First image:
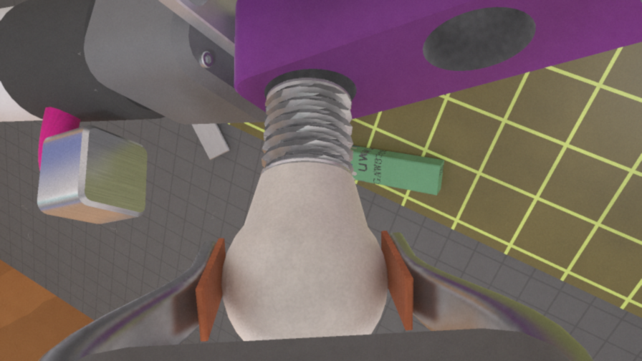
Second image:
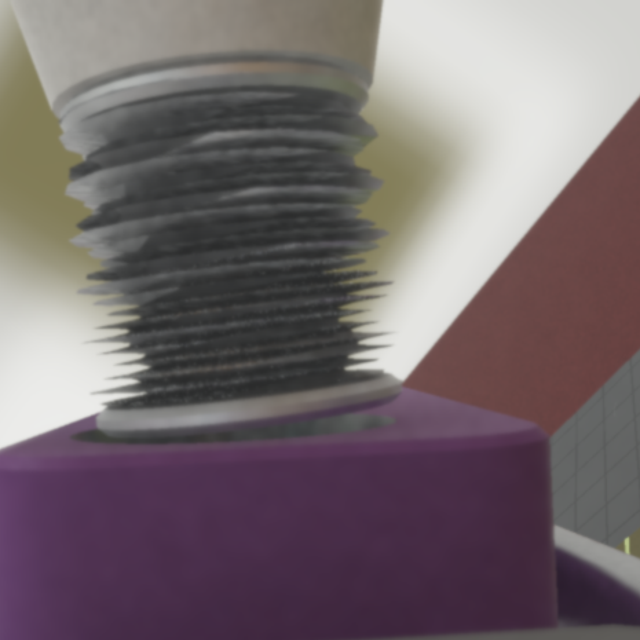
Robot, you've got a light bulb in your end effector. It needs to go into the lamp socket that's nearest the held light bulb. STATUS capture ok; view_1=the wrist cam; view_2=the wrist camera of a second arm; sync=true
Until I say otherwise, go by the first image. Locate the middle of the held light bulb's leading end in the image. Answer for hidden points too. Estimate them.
x=308, y=99

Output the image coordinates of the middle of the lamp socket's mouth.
x=310, y=93

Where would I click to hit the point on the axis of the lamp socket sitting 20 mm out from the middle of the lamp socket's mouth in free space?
x=312, y=157

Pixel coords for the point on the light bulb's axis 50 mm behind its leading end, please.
x=305, y=267

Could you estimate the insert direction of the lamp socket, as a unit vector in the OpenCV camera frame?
[-0.04, -0.95, 0.32]

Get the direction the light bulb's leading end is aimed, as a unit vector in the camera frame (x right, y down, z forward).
[0.01, -0.93, 0.37]

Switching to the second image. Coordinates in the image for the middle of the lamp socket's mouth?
x=235, y=426

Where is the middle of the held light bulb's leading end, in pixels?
x=252, y=414

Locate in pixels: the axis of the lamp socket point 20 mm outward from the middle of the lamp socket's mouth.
x=225, y=188

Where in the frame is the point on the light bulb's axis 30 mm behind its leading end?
x=210, y=51

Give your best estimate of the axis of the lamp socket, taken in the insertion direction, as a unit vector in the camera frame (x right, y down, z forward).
[0.04, 1.00, 0.00]

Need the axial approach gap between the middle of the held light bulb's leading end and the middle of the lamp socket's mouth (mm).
1.0 mm

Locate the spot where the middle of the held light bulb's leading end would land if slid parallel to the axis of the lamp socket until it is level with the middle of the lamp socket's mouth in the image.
x=253, y=427

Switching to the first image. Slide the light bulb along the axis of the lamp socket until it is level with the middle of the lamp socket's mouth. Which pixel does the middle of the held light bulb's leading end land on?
x=308, y=96

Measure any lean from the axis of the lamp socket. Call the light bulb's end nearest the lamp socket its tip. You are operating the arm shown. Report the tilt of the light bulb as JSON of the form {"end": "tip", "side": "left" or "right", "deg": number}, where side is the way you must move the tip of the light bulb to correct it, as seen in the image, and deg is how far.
{"end": "tip", "side": "left", "deg": 3}

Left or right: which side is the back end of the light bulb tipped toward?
Left

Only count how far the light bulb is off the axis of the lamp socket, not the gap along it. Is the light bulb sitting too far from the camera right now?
Yes

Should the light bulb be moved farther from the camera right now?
No

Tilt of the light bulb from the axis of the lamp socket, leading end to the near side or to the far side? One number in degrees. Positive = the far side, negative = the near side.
3

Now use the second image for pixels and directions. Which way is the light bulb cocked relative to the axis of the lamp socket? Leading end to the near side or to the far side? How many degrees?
far side, 1°

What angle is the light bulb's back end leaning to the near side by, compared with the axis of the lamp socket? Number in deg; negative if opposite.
1

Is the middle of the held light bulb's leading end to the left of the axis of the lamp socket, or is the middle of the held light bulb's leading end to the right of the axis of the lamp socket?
right

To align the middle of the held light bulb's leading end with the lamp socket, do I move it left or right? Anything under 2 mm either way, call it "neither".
neither

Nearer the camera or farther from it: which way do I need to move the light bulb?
Farther from it.

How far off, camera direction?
1.5 mm too close to the camera.
